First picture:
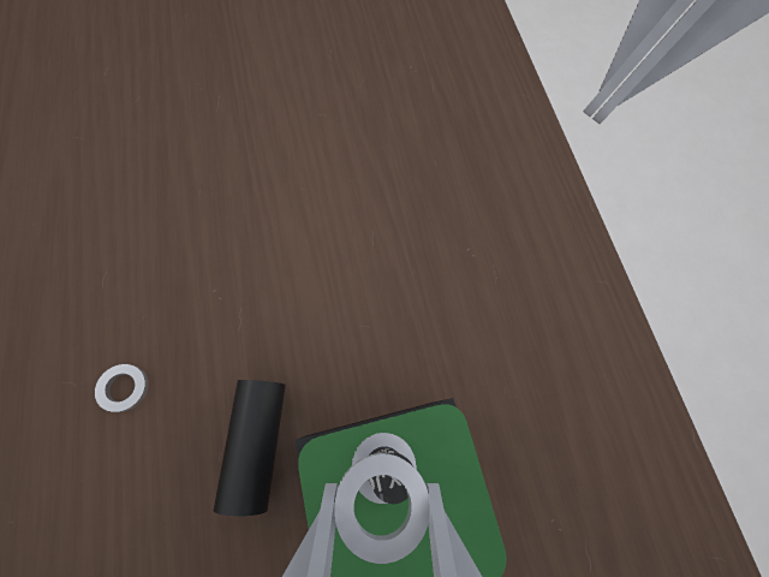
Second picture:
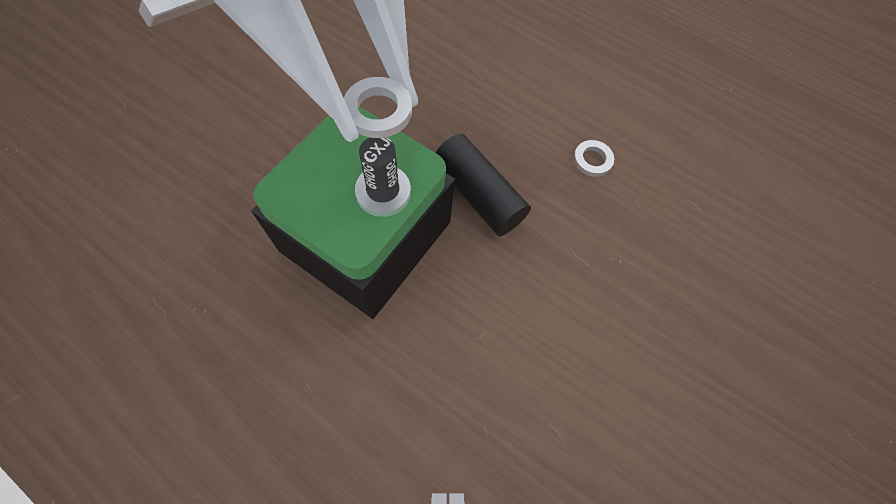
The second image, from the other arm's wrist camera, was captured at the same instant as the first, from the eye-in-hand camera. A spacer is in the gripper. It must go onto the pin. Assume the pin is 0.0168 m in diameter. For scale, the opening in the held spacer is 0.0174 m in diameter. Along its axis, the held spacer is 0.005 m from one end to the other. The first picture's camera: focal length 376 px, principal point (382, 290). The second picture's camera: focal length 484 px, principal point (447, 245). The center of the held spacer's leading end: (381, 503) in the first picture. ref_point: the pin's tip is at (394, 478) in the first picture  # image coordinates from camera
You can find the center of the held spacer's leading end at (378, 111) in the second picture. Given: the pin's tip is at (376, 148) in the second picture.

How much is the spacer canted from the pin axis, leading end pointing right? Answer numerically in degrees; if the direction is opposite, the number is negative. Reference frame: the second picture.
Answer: 0
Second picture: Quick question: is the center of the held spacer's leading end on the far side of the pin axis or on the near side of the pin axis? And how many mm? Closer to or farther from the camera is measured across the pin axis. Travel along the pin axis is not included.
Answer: far side, 7.2 mm
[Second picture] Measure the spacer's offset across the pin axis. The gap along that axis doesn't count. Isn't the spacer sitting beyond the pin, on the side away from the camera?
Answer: Yes
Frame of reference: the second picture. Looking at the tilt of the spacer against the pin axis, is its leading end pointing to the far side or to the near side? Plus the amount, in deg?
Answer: 0 deg
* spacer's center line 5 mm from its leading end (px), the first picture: (382, 506)
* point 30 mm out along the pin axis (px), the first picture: (407, 494)
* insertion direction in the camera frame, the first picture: [-0.10, 0.33, 0.94]
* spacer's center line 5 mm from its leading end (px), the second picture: (377, 103)
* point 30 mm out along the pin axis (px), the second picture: (370, 103)
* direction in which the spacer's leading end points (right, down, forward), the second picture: [-0.05, 0.41, 0.91]
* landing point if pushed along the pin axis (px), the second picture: (381, 134)
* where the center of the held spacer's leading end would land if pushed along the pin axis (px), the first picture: (376, 493)
